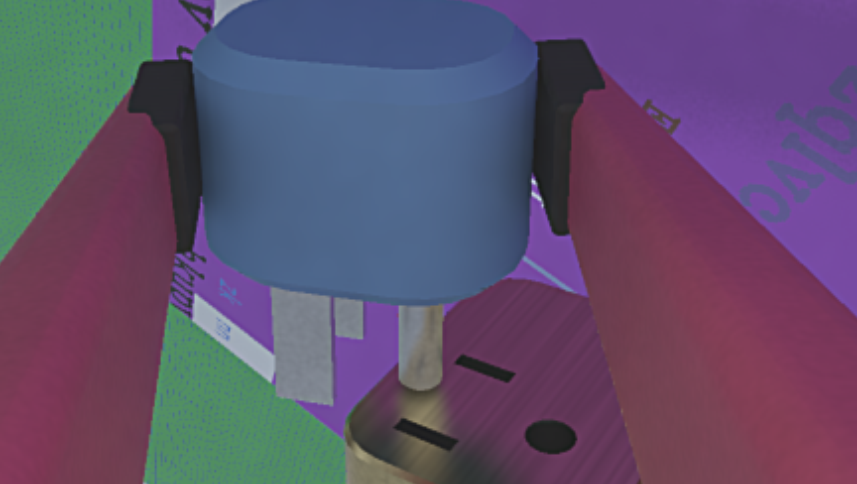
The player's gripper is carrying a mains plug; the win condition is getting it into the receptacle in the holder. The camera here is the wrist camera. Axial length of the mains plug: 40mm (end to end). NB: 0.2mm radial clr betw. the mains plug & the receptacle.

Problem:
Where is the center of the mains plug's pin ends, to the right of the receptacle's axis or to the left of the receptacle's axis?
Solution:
Left
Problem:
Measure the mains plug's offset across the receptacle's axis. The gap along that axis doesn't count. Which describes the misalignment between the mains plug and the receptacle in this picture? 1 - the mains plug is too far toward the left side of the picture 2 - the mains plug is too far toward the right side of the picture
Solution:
1
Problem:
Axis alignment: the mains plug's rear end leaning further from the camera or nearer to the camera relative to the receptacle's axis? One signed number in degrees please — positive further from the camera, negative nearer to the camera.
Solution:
+2
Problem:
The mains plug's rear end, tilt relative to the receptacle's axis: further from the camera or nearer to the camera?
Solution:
Further
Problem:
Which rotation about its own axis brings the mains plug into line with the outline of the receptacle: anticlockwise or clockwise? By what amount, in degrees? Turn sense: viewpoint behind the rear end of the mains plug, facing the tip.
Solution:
Clockwise, 19 deg
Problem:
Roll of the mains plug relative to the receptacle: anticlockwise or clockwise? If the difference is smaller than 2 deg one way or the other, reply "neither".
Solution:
Anticlockwise
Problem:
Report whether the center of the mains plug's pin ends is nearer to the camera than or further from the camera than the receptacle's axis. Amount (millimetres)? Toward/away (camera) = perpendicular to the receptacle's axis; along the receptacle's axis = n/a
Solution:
Further, 6.9 mm
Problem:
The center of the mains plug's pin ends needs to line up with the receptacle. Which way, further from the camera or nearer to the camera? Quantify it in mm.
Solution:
Nearer, 6.9 mm
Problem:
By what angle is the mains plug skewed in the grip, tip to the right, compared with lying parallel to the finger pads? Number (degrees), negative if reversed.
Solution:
-2
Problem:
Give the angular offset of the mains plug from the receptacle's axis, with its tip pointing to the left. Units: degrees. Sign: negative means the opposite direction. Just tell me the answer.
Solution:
+1
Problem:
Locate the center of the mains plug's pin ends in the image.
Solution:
(367, 372)
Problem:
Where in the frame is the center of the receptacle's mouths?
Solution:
(499, 416)
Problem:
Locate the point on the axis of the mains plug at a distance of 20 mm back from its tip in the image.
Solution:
(365, 212)
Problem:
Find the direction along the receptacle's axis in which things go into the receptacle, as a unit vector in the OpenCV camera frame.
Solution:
[0.06, 0.89, 0.46]
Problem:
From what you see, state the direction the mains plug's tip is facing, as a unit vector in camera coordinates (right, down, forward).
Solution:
[0.03, 0.91, 0.42]
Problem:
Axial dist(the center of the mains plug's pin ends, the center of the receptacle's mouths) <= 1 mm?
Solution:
Yes
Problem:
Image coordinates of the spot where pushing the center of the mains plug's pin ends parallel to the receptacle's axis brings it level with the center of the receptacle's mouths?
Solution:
(367, 375)
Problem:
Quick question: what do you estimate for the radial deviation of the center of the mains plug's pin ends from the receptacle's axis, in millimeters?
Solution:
15.5 mm
